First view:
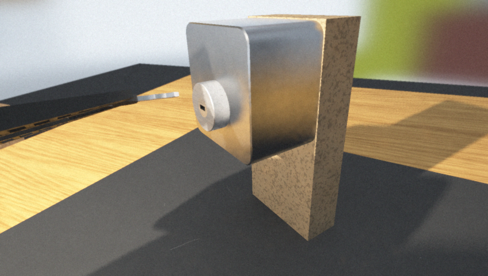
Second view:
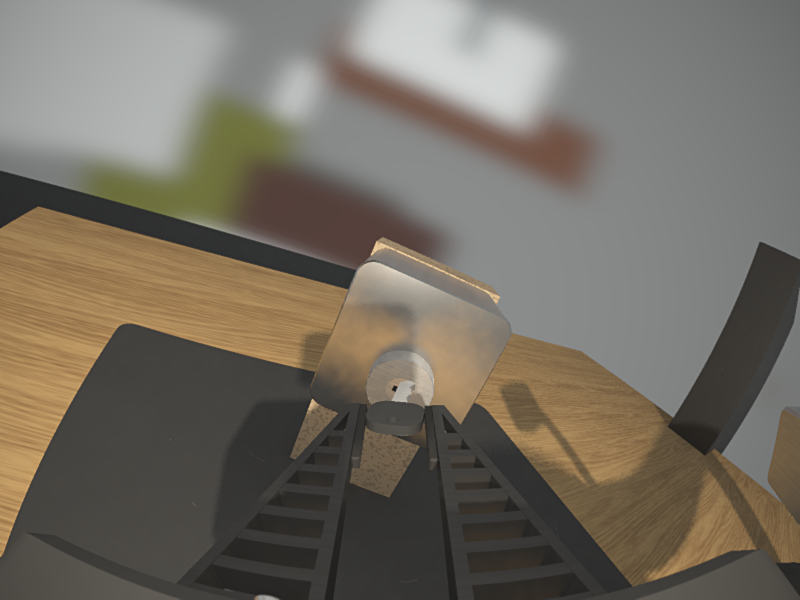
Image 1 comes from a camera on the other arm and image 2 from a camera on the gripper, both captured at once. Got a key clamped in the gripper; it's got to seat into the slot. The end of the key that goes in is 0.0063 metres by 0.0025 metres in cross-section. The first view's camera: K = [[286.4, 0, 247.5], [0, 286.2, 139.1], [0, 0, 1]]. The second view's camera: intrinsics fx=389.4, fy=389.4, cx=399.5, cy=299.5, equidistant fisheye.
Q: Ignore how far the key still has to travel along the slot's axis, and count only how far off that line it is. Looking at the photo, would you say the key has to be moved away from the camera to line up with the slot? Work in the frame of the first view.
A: Yes

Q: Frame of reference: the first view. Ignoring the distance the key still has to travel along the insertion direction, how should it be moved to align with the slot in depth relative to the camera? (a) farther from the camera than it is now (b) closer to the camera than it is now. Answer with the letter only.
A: a

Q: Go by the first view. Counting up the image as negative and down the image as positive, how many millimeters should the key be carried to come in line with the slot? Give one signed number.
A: +10.9 mm

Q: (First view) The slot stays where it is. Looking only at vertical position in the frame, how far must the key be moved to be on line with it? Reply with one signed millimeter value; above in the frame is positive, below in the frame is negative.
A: -10.9 mm

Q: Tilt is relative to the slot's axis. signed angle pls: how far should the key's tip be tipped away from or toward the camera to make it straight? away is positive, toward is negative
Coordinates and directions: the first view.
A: +6°

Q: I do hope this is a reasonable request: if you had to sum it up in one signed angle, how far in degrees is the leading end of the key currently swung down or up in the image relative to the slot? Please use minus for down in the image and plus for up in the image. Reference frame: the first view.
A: -5°

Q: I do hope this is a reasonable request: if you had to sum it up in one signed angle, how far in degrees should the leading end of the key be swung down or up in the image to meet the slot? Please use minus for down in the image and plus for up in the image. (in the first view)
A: +5°
